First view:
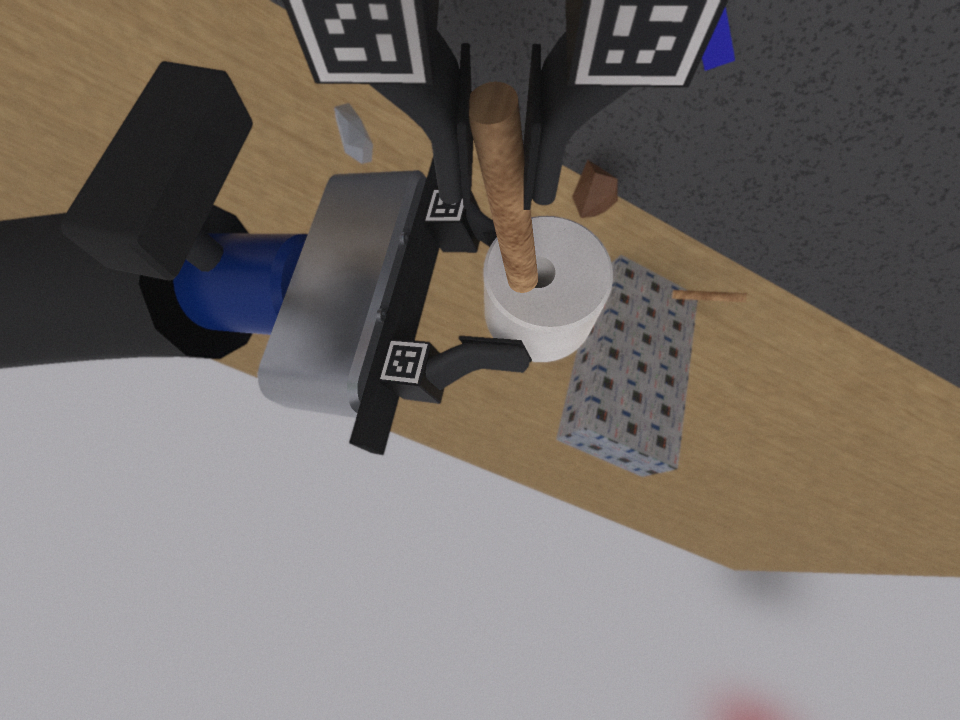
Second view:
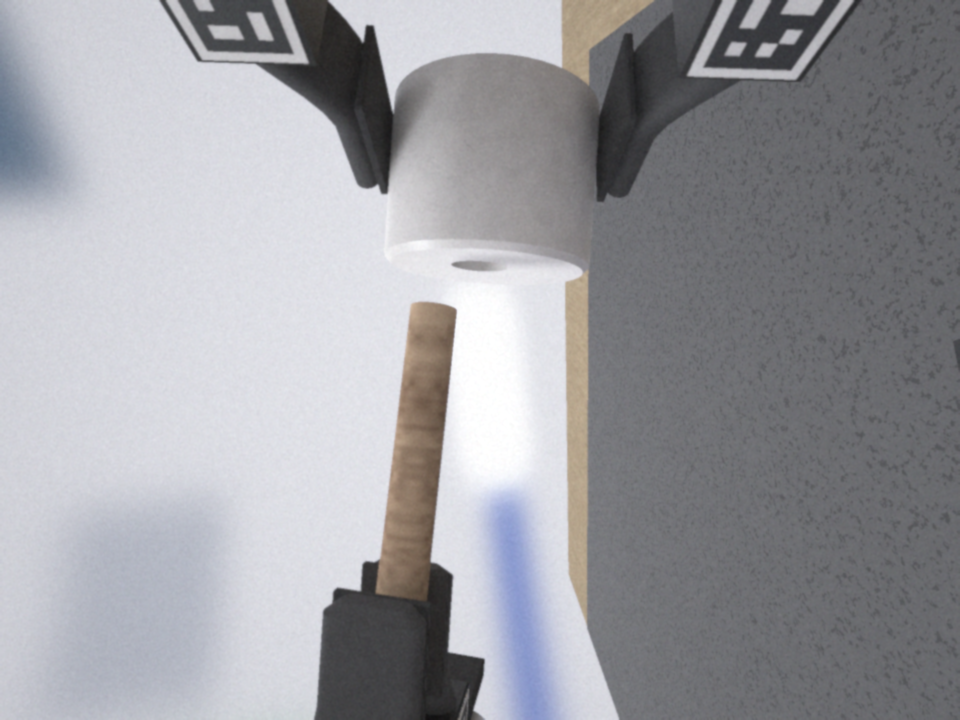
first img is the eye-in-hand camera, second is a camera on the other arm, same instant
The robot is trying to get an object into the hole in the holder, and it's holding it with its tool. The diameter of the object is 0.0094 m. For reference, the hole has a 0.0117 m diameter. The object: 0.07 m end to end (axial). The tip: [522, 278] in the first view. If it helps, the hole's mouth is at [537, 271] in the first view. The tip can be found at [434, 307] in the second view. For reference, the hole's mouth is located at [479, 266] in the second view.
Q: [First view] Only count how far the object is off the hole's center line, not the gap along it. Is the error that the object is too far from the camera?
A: No
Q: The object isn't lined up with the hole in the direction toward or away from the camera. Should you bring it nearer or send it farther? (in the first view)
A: Farther
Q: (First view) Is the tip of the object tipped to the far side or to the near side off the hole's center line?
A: Far side
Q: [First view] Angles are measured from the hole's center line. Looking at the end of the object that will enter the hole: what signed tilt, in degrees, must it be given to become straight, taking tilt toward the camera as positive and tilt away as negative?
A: 2°
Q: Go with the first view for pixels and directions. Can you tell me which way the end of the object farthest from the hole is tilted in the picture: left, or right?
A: Left
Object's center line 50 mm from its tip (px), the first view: [504, 174]
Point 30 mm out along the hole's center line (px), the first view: [547, 220]
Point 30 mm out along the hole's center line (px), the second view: [469, 411]
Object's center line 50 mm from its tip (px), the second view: [404, 570]
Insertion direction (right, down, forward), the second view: [0.06, -1.00, 0.00]
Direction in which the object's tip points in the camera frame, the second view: [0.10, -0.99, 0.14]
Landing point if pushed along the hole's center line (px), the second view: [437, 260]
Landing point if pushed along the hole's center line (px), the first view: [521, 292]
